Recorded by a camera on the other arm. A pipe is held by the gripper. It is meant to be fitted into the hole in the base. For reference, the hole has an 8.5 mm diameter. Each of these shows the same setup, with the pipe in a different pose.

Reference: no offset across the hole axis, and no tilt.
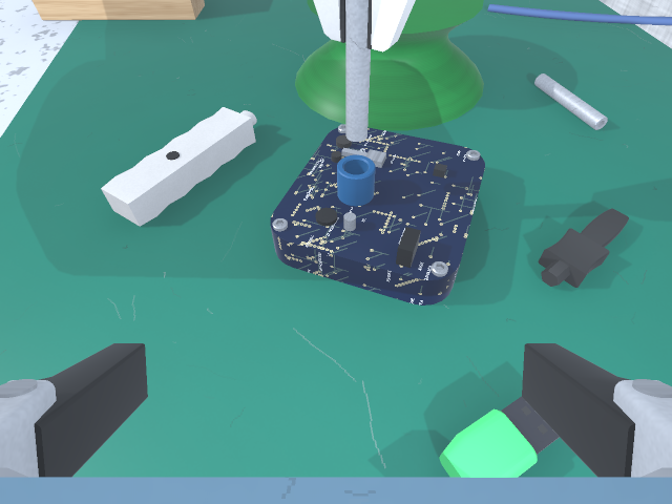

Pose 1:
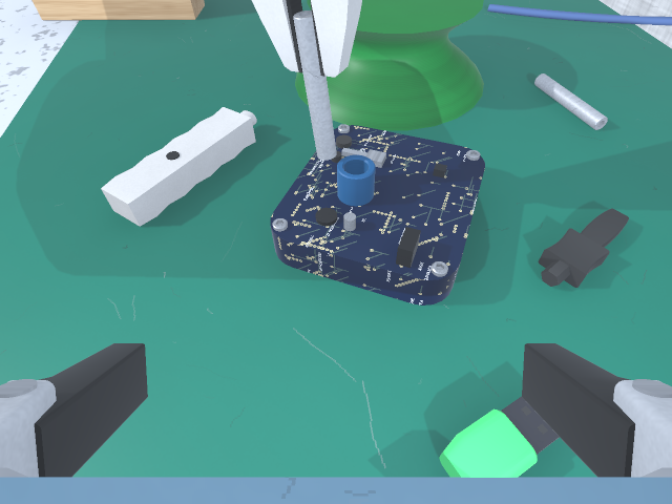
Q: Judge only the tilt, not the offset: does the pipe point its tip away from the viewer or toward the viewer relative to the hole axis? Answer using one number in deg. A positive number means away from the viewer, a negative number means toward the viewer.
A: -4
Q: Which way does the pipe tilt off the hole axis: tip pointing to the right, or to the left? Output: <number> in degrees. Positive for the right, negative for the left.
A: 6
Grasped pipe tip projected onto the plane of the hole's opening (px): [327, 156]

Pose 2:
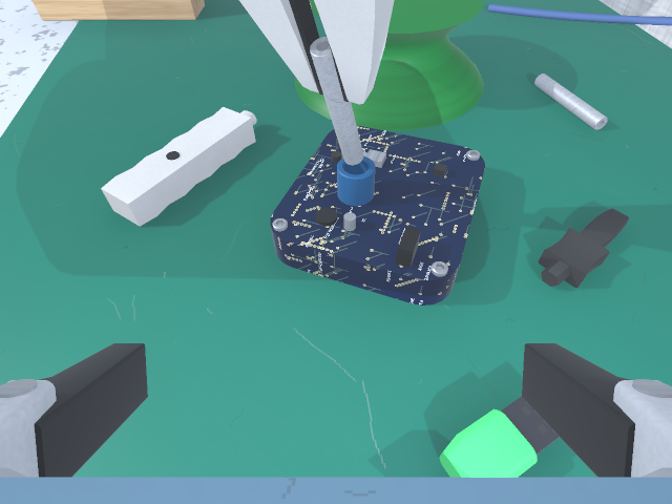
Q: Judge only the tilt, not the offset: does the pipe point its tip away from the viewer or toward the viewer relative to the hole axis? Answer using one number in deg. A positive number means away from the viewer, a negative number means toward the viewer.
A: 17
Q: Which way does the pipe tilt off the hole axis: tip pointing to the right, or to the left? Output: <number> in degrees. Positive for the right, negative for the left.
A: 10
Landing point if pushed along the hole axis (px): [353, 163]

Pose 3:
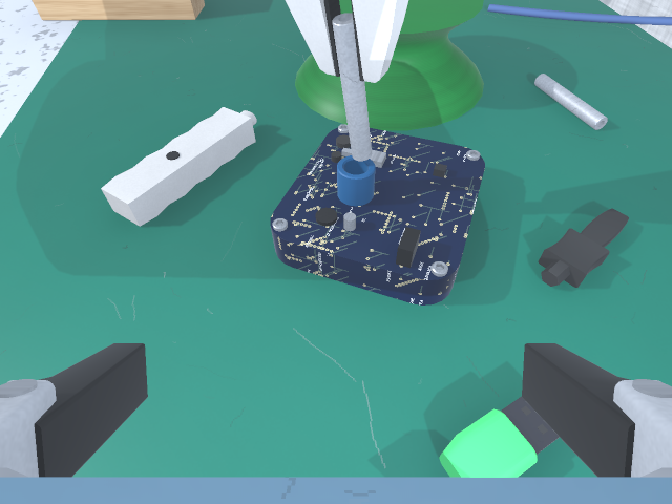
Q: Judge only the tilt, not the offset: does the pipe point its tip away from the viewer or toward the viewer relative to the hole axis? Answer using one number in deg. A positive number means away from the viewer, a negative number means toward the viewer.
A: 3
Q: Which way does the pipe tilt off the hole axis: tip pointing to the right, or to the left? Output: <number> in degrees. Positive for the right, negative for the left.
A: 7
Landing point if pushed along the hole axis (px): [361, 160]

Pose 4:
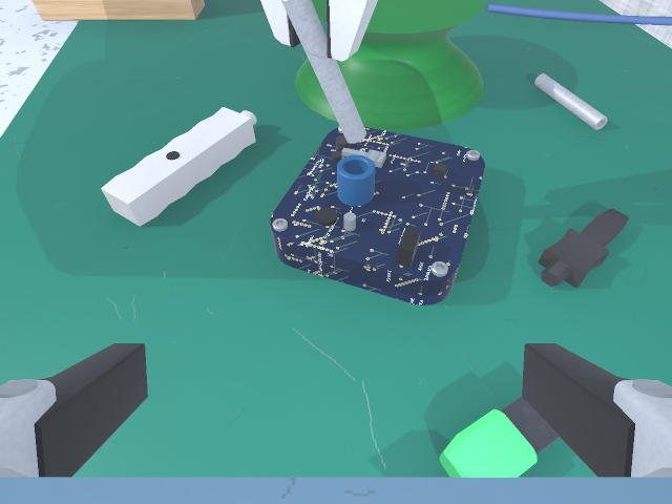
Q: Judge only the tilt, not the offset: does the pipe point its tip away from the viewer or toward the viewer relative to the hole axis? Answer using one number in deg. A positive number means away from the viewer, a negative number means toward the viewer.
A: 1
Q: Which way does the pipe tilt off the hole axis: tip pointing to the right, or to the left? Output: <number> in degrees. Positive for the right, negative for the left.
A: 21
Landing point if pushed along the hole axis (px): [355, 165]

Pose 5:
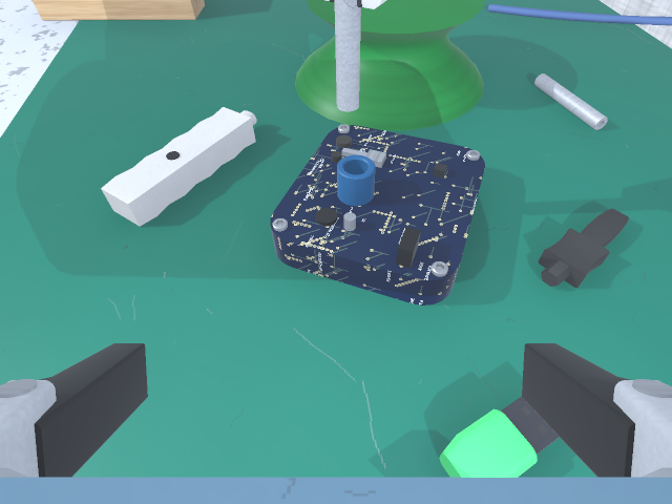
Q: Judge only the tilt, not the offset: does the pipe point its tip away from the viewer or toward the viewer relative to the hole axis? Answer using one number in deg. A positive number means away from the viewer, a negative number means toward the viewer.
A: 0
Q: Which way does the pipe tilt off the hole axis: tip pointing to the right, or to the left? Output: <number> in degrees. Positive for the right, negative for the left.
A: 0
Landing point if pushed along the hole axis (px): [347, 163]

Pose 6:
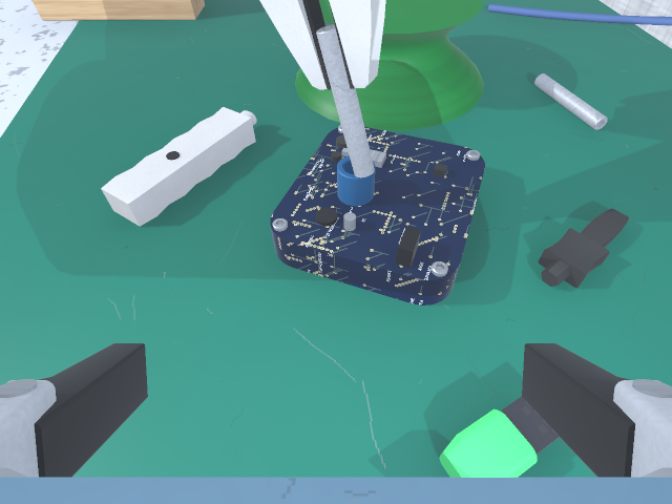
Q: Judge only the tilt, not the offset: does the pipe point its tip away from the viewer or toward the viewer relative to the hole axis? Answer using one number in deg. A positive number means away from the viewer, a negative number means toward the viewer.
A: -8
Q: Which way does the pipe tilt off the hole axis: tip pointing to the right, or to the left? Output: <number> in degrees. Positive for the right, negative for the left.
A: 14
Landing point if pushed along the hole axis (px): [364, 174]

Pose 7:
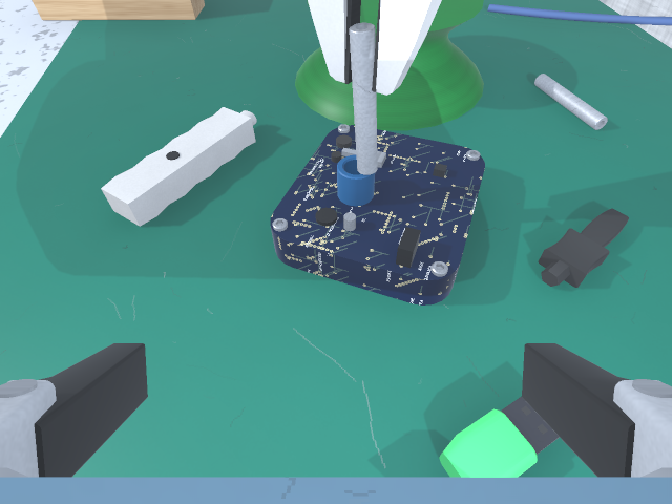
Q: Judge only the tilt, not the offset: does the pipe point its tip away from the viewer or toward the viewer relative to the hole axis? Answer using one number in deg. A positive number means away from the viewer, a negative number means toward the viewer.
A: -2
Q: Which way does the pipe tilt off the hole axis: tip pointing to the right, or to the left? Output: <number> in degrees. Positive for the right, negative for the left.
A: 4
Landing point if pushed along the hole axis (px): [367, 169]
